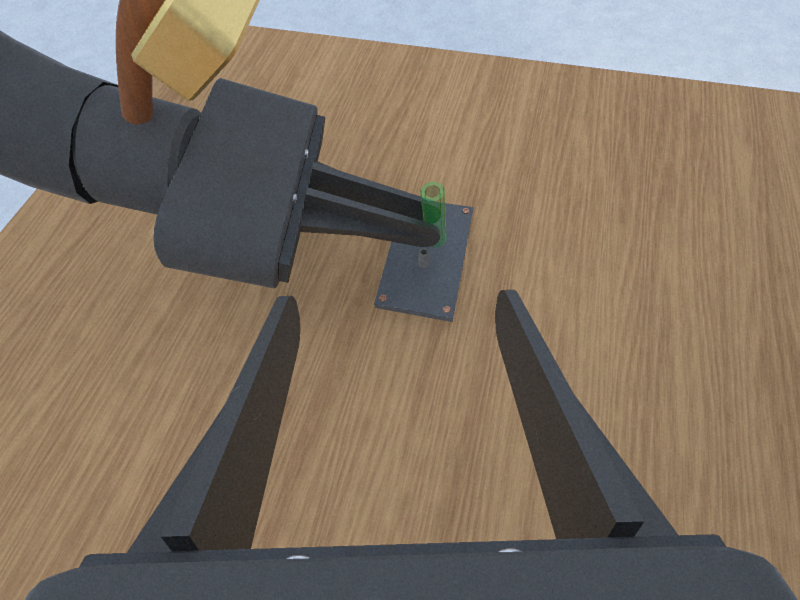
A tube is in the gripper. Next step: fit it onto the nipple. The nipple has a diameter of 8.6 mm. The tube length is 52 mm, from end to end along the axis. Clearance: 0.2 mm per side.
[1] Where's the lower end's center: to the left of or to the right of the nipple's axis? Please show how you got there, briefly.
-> Lower end at [436, 239], nipple at [423, 251]
Gap along the axis ≈ 5.0 mm
Pushed straight on, it lands at [436, 243]
Its miss has a component of 12.2 px to the right
Scale that way ≈ 1.42 px/mm
Offset = 12.2 / 1.42 = 8.6 mm
So: right

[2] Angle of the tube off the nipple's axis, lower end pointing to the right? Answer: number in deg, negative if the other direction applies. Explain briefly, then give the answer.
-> Lower end at [436, 239]
50 mm back along its center line: [432, 192]
If it were straight, that would be at [438, 190]
The difference has a component of 5.9 px to the left
At about 1.71 px/mm, that's 5.9 / 1.71 = 3.5 mm
Its top leans asin(3.5 / 50) = 4° that way, so its lower end points to the right
So: 4

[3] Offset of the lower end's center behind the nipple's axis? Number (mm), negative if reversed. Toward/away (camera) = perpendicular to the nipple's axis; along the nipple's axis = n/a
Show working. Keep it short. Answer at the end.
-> Lower end at [436, 239], nipple at [423, 251]
Gap along the axis ≈ 5.0 mm
Pushed straight on, it lands at [436, 243]
Its miss has a component of 8.8 px away from the viewer
Scale that way ≈ 1.19 px/mm
Offset = 8.8 / 1.19 = 7.4 mm
So: 7.4
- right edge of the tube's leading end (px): [446, 238]
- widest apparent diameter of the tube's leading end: 20 px
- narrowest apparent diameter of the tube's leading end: 17 px
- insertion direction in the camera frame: [0.05, 0.44, 0.90]
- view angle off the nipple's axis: 33°
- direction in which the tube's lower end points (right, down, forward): [0.13, 0.41, 0.90]
